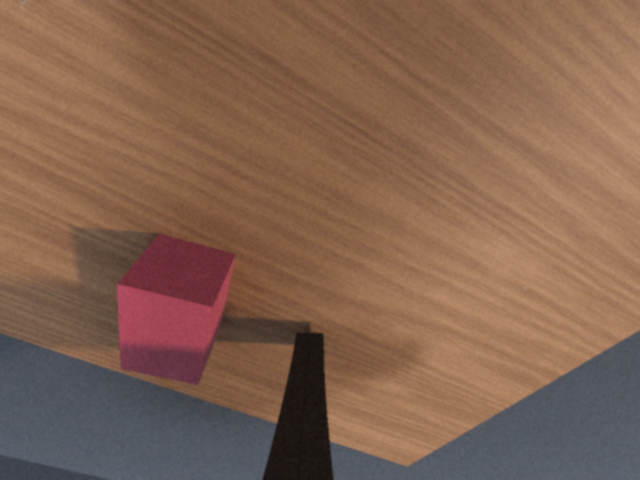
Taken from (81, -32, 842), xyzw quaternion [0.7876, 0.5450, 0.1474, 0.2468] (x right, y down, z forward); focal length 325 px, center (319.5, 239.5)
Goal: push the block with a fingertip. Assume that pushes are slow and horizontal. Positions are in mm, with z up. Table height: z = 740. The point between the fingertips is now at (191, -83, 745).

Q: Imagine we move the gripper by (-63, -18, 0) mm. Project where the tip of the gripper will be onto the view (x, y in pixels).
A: (201, 245)

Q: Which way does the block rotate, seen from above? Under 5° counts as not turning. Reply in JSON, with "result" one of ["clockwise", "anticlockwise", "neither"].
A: {"result": "anticlockwise"}

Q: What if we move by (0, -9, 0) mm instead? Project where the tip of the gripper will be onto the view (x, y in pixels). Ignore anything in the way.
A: (292, 346)
